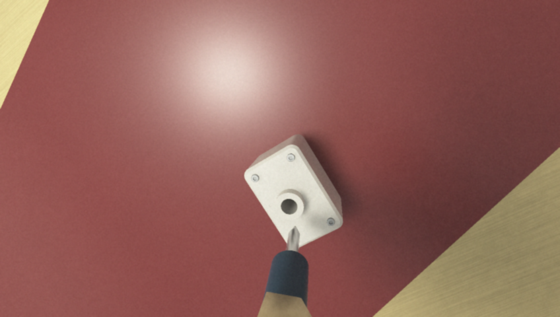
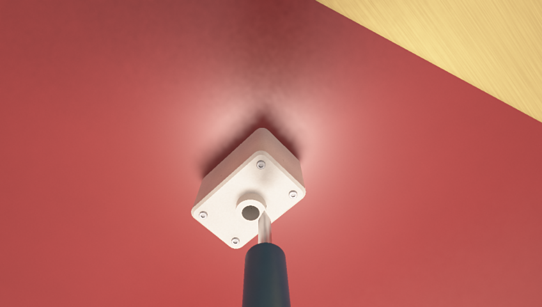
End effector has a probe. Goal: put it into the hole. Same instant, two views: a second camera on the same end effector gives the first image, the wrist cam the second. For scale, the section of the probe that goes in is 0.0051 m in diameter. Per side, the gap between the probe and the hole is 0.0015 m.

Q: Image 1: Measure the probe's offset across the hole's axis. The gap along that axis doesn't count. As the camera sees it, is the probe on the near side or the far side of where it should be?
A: the far side
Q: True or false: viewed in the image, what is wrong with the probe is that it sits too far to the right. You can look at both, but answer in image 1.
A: True
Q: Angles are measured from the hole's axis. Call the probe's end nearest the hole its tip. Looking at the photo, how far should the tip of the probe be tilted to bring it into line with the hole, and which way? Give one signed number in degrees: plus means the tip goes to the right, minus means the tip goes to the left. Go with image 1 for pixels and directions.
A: 3°
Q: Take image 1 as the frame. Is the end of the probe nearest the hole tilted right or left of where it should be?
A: left
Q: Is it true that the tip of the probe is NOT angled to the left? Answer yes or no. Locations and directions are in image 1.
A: no
